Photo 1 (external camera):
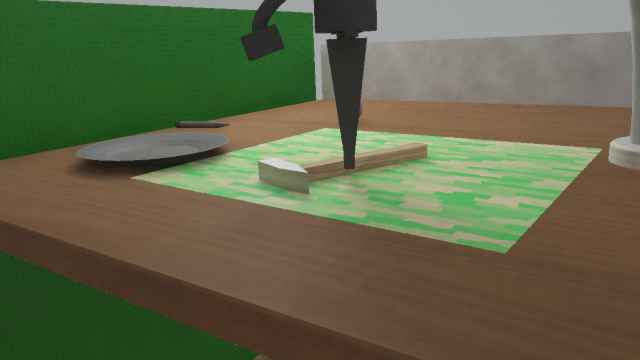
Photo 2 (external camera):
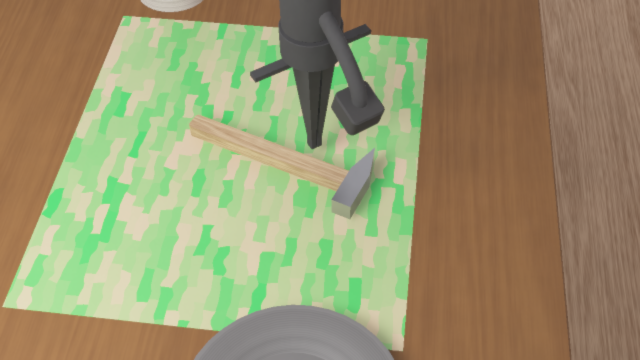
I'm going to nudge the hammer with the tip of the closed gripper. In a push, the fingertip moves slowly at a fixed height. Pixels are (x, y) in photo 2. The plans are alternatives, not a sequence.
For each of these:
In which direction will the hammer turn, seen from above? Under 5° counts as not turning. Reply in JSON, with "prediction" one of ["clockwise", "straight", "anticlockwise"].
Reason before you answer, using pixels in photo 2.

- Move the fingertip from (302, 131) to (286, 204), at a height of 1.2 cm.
Center of mass: (343, 182)
Looking along the push, its line passes 5.1 cm right of the center of mass.
Pushing on the right turns it counterclockwise.
Answer: {"prediction": "anticlockwise"}

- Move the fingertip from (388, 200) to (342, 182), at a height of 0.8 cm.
Center of mass: (343, 182)
The line of the push goes through the center of mass.
That leaves almost no lever to turn it.
Answer: {"prediction": "straight"}

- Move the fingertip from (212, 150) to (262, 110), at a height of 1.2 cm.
Center of mass: (343, 182)
Looking along the push, its line passes 12.7 cm left of the center of mass.
Pushing on the left turns it clockwise.
Answer: {"prediction": "clockwise"}
